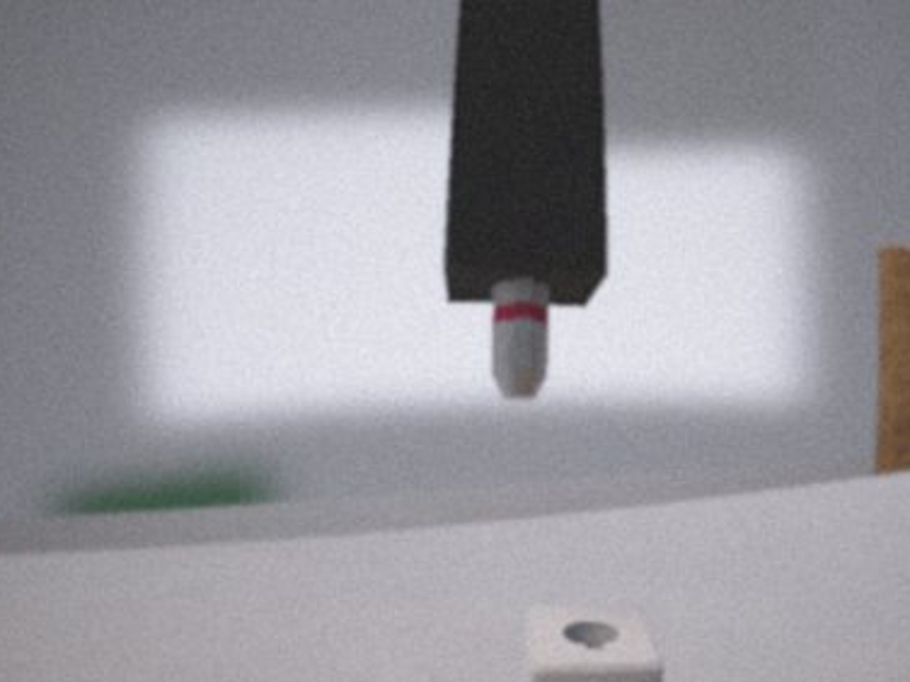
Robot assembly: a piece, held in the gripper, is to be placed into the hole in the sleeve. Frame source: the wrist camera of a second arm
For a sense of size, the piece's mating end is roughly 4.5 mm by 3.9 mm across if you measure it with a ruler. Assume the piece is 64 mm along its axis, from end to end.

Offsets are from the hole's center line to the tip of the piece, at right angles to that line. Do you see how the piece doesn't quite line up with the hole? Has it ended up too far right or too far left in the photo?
It's ended up too far left.
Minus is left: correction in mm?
5.2 mm
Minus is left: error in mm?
-5.2 mm
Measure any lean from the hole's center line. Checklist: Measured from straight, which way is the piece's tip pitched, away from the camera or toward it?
The tip is pitched 12.0° toward the camera.
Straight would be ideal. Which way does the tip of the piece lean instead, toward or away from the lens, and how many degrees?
Toward the lens, 12.0°
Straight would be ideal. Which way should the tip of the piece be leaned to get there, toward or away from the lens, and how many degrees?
Away from the lens, 12.0°
